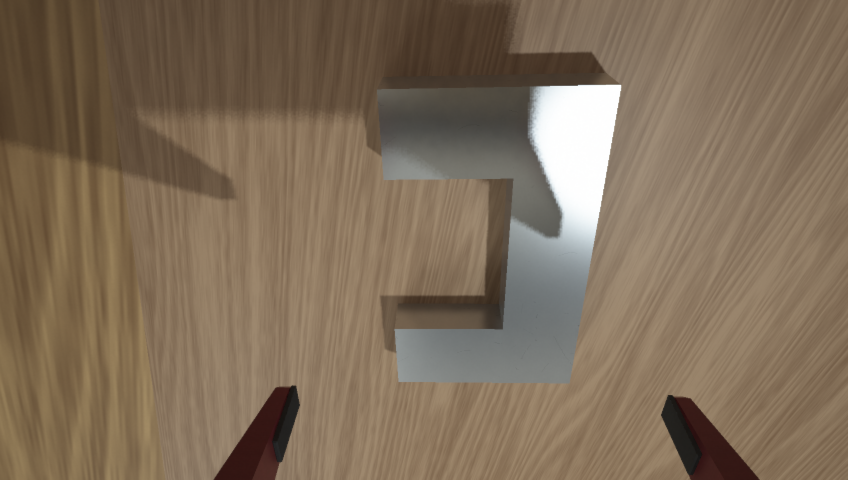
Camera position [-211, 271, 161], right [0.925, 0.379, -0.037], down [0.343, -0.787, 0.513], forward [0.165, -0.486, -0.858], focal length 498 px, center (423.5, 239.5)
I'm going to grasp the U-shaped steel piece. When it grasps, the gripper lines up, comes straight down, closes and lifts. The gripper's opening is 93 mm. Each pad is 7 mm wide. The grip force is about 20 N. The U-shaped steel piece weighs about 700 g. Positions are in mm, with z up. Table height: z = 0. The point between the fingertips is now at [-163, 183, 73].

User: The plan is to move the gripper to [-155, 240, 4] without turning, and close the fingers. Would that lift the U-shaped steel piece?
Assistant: No
